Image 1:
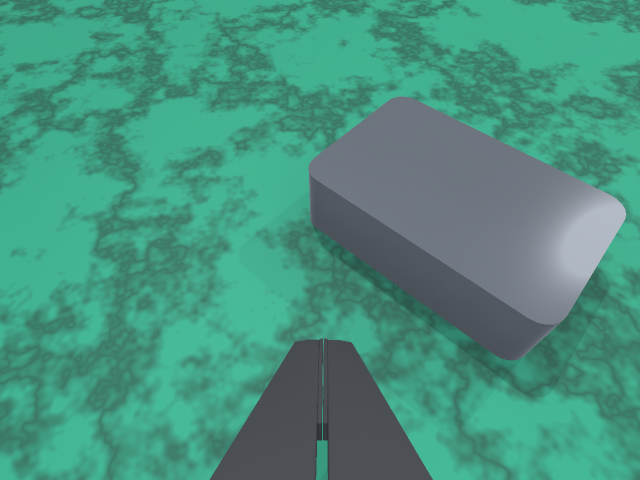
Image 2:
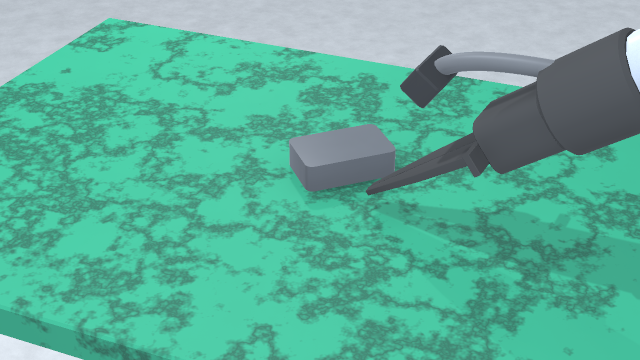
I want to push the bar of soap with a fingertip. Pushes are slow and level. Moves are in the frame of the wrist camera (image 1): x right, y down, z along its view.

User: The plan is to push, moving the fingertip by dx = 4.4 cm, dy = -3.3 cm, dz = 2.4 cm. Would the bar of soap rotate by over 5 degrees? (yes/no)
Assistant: yes

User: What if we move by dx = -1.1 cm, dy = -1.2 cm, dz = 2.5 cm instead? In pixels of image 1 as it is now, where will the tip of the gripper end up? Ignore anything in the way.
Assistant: (288, 289)
